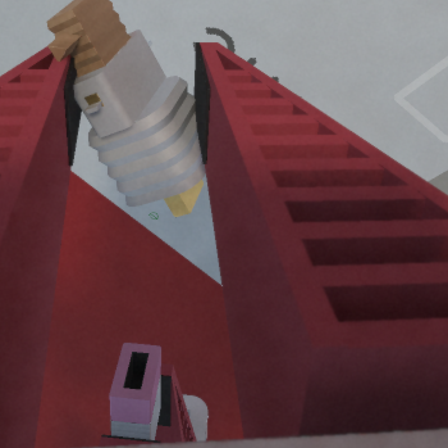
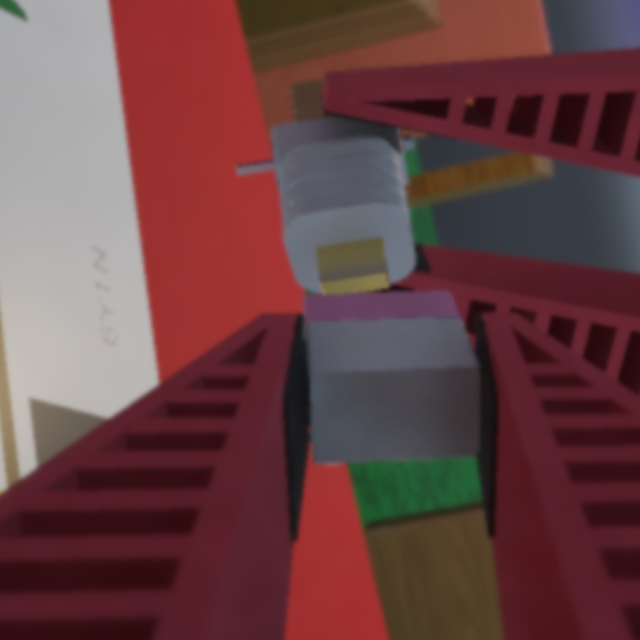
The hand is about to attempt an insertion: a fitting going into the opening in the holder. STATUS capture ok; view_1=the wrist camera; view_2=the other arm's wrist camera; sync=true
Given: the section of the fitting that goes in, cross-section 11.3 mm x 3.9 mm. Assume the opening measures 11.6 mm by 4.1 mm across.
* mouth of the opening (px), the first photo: (136, 370)
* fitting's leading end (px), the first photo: (190, 200)
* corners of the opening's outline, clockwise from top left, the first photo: (132, 352), (148, 353), (140, 389), (124, 387)
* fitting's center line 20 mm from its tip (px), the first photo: (145, 124)
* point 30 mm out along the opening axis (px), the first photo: (135, 280)
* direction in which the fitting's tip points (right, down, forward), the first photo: [0.45, 0.81, 0.37]
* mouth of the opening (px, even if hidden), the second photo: (378, 333)
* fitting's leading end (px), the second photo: (355, 285)
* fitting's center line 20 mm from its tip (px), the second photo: (344, 198)
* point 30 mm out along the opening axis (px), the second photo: (362, 257)
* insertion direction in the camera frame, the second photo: [0.17, 0.47, -0.87]
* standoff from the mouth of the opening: 54.1 mm
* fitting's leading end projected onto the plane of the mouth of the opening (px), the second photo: (381, 425)
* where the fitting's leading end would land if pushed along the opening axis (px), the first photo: (183, 375)

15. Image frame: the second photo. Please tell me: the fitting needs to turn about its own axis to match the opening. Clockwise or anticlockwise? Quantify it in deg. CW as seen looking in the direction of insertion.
10 deg anticlockwise

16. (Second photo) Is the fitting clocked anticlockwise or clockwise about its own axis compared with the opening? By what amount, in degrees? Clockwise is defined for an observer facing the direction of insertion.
10 deg clockwise

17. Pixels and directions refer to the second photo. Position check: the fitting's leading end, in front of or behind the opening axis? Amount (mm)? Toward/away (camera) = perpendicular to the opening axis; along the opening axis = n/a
12.2 mm behind

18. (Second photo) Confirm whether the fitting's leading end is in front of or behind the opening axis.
behind

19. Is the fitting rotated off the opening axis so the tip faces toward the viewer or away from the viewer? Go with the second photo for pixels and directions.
away

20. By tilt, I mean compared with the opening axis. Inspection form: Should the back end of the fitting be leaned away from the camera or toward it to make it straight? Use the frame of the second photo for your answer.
The back end should be leaned 29° away from the camera.

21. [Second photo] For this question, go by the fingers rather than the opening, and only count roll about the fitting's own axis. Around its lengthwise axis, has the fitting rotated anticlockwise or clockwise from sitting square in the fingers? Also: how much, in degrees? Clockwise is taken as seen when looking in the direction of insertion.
23 deg clockwise
